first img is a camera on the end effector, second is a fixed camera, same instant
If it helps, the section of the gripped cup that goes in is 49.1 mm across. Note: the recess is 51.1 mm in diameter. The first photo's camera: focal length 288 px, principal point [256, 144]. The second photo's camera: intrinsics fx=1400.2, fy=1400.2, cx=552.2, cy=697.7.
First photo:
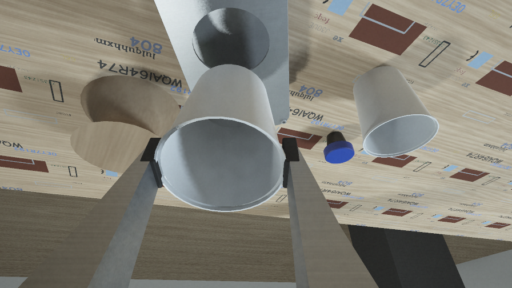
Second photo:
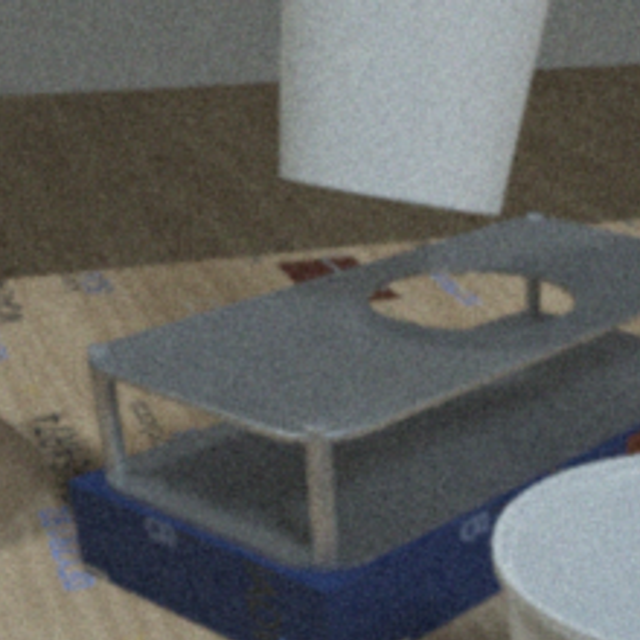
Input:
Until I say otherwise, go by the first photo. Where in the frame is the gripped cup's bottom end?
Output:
[230, 98]
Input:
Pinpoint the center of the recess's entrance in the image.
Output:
[231, 44]
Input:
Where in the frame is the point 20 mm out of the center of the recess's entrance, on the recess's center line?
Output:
[231, 64]
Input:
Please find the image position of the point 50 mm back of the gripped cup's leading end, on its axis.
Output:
[224, 146]
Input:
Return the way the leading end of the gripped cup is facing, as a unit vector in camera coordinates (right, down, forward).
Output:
[0.00, -0.64, 0.77]
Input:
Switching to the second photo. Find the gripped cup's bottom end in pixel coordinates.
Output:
[391, 195]
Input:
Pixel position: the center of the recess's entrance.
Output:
[471, 295]
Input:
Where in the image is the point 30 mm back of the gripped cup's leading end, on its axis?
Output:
[408, 51]
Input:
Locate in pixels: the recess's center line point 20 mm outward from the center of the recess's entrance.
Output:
[471, 212]
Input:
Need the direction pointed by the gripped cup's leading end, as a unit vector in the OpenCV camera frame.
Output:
[-0.16, 0.93, 0.34]
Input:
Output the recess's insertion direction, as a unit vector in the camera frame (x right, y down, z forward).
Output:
[-0.02, 0.84, 0.54]
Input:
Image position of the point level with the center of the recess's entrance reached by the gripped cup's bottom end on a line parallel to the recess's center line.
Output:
[395, 313]
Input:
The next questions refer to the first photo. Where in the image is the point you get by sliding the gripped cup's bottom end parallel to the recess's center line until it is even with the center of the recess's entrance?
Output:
[230, 71]
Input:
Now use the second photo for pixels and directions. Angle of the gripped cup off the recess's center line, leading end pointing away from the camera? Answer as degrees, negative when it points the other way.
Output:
-12
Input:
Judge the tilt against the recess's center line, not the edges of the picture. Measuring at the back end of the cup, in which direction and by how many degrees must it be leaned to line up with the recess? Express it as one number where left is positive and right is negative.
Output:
+9°
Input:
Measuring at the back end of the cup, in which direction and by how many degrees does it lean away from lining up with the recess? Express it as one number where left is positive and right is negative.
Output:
-9°
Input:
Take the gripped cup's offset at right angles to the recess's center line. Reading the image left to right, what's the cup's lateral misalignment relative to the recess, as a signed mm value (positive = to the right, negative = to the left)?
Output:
-18.4 mm
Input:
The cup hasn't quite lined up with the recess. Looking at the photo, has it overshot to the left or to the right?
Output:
It has overshot to the left.
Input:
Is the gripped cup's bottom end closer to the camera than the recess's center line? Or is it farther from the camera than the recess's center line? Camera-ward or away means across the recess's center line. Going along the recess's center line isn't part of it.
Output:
Closer
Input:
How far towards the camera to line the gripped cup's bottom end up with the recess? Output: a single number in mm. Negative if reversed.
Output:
-14.0
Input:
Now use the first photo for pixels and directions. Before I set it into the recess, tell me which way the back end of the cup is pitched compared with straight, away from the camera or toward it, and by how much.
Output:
Toward the camera by 15°
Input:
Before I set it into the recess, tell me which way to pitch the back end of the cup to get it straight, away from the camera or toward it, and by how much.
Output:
Away from the camera by 15°
